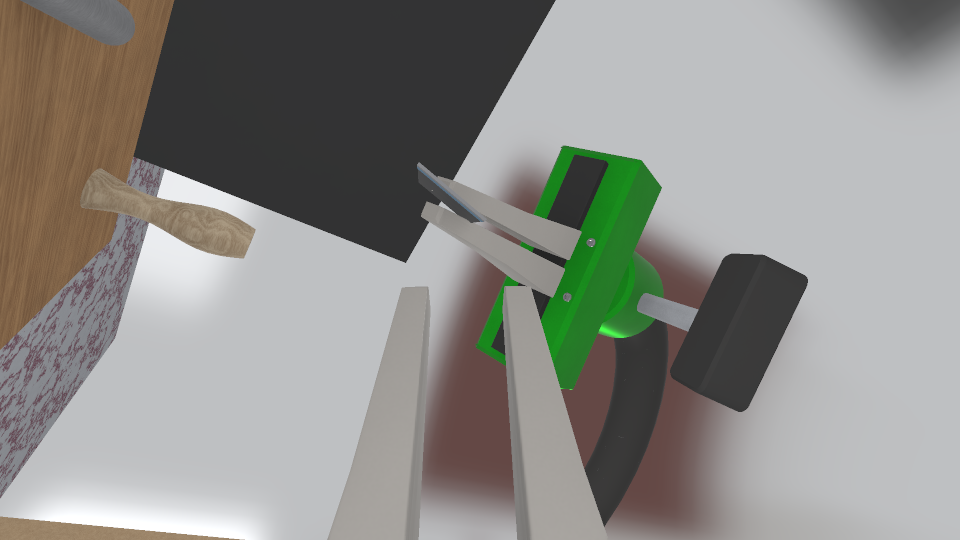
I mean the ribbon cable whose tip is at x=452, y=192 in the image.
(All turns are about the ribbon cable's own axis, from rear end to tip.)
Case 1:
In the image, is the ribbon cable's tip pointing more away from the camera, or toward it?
toward
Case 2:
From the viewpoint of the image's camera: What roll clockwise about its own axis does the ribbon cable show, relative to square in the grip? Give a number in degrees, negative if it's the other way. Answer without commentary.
16
